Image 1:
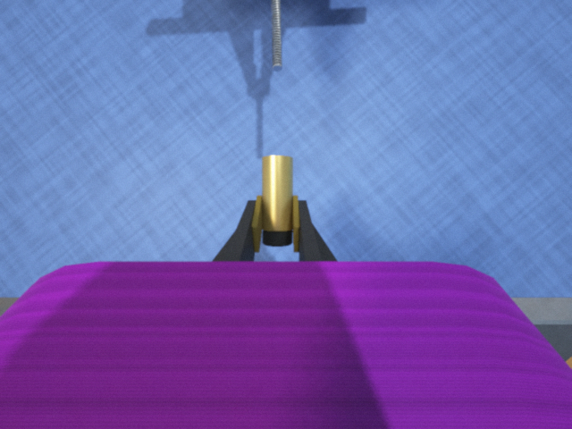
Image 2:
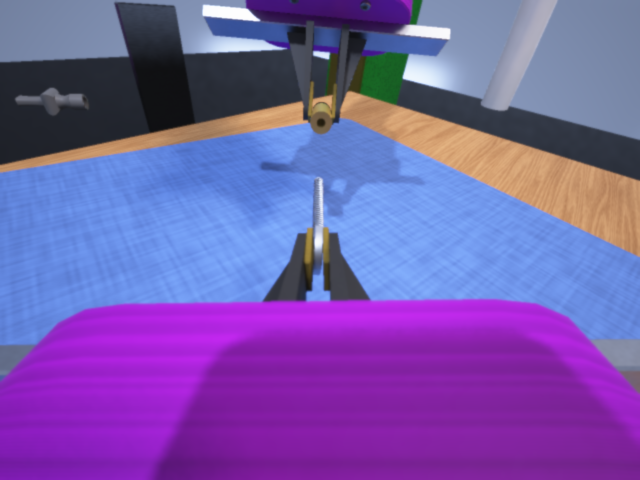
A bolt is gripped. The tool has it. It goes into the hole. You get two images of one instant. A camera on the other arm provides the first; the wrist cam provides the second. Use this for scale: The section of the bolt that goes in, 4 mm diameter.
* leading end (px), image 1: [277, 68]
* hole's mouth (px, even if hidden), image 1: [277, 157]
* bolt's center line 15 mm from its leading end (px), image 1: [276, 34]
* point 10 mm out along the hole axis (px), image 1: [277, 128]
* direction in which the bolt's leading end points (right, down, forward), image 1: [0.02, 0.99, -0.14]
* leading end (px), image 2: [318, 181]
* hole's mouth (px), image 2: [321, 123]
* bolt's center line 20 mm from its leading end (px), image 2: [318, 212]
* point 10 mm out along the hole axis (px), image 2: [320, 127]
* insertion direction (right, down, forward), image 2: [0.01, -0.55, 0.83]
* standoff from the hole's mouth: 36.8 mm
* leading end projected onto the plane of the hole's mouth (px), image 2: [319, 153]
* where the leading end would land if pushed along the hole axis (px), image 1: [277, 163]

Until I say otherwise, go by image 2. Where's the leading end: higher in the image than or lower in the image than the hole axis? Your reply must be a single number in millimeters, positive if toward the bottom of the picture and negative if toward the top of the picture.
15.0

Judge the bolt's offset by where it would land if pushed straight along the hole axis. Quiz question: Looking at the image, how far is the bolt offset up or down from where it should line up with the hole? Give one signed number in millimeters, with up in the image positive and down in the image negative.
-15.0 mm

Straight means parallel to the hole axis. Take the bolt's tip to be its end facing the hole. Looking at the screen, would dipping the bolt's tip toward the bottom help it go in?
Yes

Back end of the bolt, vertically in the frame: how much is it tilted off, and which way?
12°, down
